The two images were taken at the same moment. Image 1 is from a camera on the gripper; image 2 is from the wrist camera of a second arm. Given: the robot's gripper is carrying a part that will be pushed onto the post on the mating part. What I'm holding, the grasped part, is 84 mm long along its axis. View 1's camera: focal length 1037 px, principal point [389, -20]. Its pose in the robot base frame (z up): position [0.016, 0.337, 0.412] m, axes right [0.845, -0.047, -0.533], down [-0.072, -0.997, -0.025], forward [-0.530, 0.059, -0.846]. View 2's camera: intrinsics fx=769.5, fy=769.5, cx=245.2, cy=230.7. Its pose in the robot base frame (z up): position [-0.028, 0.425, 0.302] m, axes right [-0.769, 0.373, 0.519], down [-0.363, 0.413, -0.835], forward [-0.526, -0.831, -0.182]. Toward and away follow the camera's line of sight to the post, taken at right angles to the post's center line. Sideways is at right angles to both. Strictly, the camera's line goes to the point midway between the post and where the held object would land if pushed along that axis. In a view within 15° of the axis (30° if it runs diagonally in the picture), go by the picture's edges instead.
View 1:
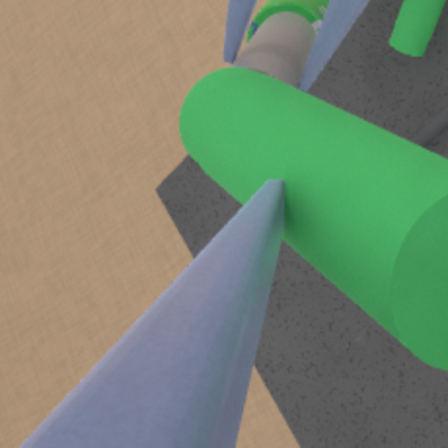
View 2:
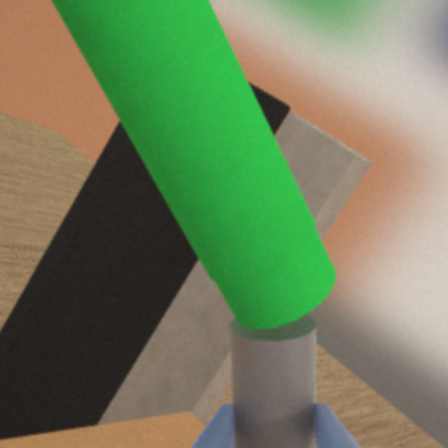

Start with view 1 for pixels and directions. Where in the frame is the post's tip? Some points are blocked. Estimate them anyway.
[249, 107]
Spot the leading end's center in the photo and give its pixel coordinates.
[230, 119]
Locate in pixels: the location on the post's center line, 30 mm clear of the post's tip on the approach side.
[219, 160]
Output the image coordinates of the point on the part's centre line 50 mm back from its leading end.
[344, 192]
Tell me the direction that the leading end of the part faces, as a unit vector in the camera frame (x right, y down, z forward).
[-0.43, -0.07, 0.90]
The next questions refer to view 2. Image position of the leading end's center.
[285, 293]
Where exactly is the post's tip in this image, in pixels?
[272, 324]
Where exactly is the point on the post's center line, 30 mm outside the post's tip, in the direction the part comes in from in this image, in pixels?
[269, 144]
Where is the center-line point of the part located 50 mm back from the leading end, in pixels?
[140, 17]
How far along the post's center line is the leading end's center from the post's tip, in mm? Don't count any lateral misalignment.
5 mm
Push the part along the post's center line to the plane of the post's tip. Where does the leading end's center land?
[285, 320]
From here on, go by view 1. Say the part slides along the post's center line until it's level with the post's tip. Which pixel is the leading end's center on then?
[235, 111]
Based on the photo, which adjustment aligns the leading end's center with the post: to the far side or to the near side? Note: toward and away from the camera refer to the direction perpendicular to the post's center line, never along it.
near side
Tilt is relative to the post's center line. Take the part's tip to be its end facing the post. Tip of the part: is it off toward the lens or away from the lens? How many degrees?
Away from the lens, 17°
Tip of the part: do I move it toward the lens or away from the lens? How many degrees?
Toward the lens, 17°
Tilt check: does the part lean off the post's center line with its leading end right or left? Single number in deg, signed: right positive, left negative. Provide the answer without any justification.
-21
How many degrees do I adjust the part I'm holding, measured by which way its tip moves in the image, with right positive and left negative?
21°
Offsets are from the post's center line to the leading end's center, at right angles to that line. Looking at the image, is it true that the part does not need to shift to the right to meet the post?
No
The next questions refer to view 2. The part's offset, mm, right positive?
2 mm
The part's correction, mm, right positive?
-2 mm
